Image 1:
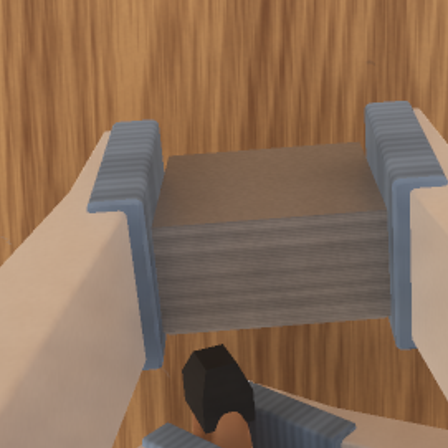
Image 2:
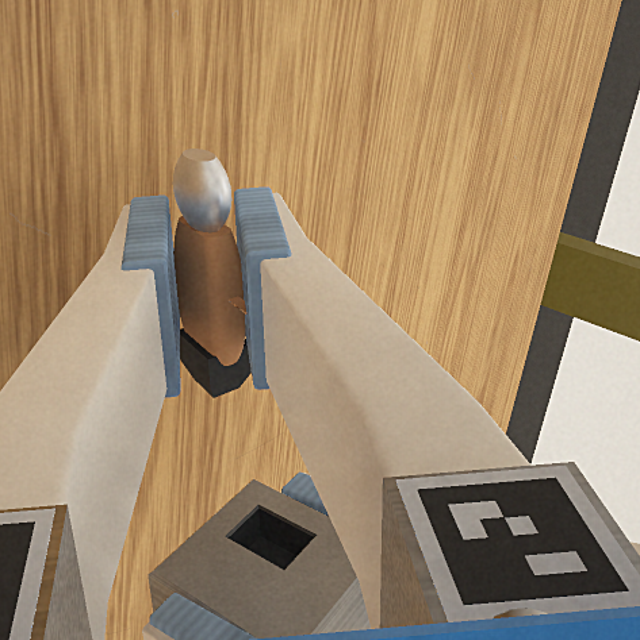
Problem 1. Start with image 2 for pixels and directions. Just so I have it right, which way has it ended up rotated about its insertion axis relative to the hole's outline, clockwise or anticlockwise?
Clockwise
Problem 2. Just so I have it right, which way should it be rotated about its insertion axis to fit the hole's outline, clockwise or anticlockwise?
Anticlockwise
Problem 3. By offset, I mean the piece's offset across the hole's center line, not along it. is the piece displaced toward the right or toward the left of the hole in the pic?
toward the left
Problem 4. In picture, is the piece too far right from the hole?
No
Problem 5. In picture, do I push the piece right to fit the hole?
Yes
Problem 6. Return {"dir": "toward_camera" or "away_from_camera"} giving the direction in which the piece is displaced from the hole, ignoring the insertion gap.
{"dir": "away_from_camera"}
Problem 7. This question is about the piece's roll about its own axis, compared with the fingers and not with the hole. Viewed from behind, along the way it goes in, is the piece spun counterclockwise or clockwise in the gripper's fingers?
counterclockwise
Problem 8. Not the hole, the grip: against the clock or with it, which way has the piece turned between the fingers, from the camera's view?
against
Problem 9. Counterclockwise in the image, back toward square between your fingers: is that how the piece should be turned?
No
